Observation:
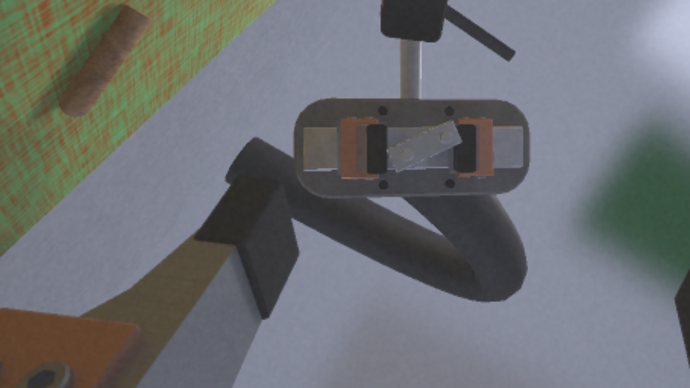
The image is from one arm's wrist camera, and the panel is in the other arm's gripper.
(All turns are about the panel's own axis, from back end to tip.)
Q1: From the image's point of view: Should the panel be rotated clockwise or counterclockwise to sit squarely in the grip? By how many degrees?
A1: clockwise, 24.4°
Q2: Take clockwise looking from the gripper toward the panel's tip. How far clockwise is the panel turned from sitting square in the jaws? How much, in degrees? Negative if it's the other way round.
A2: 24.4
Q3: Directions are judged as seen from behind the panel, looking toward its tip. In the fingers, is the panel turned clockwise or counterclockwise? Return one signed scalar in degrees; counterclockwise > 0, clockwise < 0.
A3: -24.4
